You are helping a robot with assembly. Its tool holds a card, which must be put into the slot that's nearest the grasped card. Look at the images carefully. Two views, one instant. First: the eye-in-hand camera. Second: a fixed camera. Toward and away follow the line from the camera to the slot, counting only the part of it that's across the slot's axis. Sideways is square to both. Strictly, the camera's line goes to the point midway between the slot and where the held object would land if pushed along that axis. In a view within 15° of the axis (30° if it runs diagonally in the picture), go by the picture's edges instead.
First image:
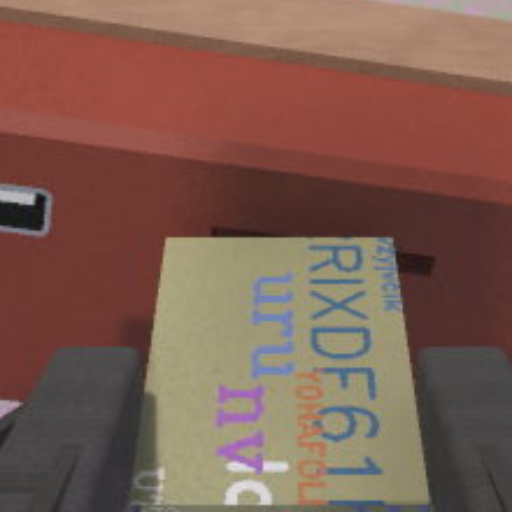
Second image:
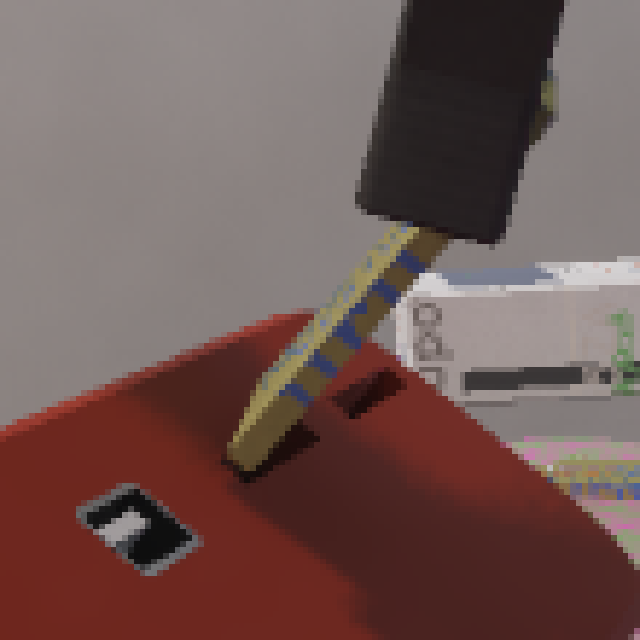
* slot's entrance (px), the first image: [322, 251]
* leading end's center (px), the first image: [279, 244]
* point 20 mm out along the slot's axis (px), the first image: [329, 391]
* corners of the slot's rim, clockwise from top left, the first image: [212, 226], [435, 257], [430, 276], [209, 246]
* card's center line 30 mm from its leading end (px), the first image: [279, 490]
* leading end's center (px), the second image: [254, 425]
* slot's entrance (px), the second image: [272, 449]
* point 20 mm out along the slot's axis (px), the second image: [438, 237]
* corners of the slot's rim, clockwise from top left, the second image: [217, 460], [294, 416], [322, 439], [247, 485]
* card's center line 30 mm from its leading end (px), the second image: [527, 107]
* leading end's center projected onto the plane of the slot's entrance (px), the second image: [239, 444]
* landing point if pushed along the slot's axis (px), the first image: [279, 233]
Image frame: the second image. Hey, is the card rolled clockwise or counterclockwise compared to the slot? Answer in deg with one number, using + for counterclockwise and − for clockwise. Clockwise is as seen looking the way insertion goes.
9
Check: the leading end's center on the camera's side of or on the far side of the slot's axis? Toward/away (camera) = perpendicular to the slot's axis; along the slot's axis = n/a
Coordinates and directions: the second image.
camera's side
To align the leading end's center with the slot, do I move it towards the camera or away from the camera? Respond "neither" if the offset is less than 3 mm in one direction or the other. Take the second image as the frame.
away
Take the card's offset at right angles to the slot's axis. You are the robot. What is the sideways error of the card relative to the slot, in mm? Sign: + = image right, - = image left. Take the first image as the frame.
-5 mm
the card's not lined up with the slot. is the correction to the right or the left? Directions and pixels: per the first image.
to the right
